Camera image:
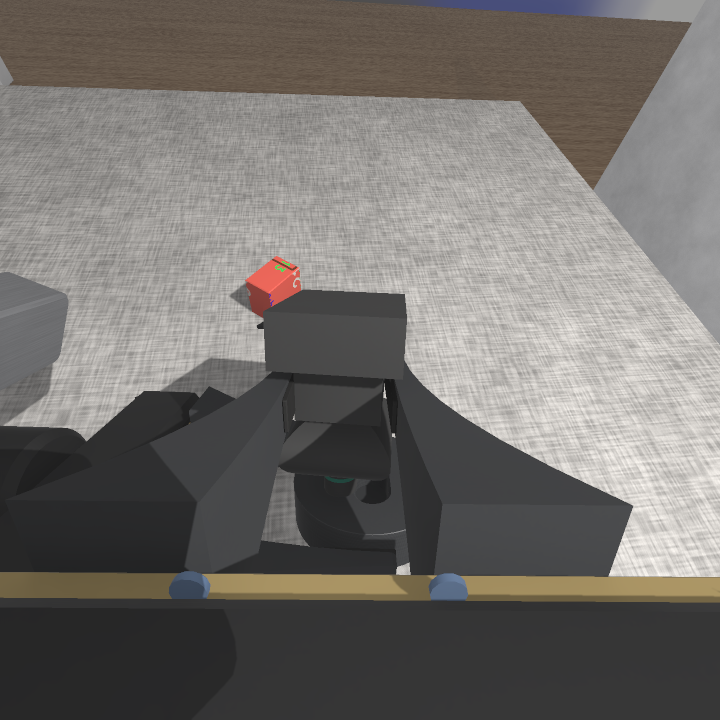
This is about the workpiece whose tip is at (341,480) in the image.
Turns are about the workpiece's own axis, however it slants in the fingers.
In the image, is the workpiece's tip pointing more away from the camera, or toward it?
Away

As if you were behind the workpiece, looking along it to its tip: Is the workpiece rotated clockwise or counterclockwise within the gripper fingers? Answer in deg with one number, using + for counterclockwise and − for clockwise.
-5.8
